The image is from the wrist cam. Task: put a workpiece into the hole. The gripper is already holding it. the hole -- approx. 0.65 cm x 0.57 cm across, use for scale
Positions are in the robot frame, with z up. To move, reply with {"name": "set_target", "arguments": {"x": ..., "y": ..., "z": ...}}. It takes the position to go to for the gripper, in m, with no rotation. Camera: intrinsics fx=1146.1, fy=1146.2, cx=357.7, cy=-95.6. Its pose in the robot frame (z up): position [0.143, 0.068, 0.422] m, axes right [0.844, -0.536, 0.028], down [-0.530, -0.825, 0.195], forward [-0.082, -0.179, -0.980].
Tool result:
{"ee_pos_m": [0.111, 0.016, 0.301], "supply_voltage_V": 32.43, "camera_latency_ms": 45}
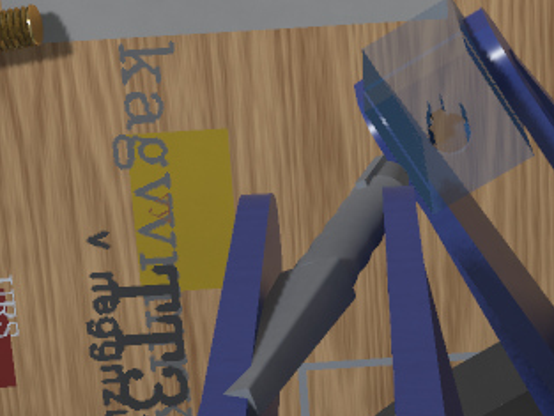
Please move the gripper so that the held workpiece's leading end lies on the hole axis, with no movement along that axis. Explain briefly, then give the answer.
Now at [0.111, 0.016, 0.301]
Move by [0.007, -0.005, 0.000]
x: 0.111 + 0.007 = 0.118
y: 0.016 - 0.005 = 0.011
z: 0.301 + 0.000 = 0.301
Final answer: {"name": "set_target", "arguments": {"x": 0.118, "y": 0.011, "z": 0.301}}

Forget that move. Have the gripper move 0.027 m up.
{"name": "set_target", "arguments": {"x": 0.111, "y": 0.016, "z": 0.328}}
